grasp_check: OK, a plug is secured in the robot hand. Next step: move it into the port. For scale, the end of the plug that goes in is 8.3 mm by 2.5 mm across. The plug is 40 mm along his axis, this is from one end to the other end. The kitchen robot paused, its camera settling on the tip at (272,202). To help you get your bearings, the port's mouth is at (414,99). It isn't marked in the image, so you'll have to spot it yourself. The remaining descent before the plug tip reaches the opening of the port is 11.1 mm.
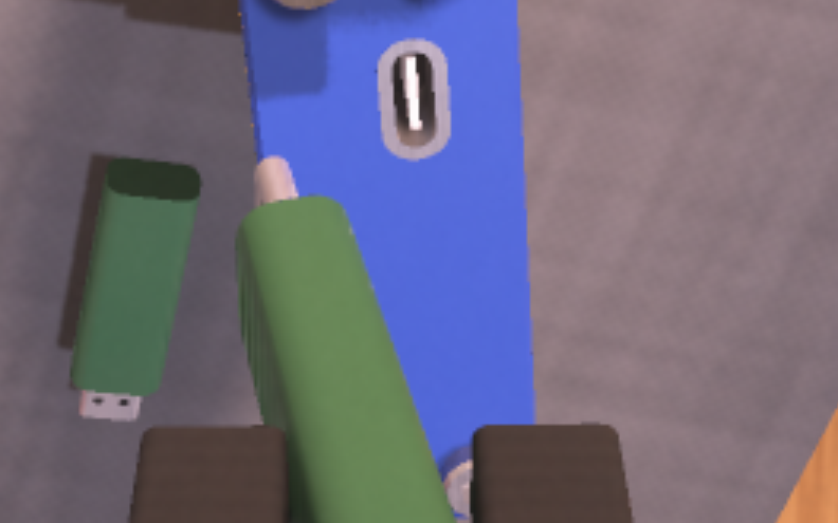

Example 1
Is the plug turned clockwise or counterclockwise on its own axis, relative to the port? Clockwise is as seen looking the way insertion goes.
Clockwise
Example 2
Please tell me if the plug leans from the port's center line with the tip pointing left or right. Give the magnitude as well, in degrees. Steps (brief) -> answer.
Tip at (272,202)
20 mm back along its center line: (334,410)
If it were straight, that would be at (284,417)
The difference has a component of 50.1 px right
At about 16.45 px/mm, that's 50.1 / 16.45 = 3.0 mm
Its back end leans asin(3.0 / 20) = 9° that way, so its tip points left
=> Left, 9°
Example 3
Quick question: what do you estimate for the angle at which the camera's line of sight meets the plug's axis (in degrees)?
40°
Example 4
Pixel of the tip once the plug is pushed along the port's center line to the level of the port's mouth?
(267,108)
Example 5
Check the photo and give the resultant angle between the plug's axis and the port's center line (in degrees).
9°
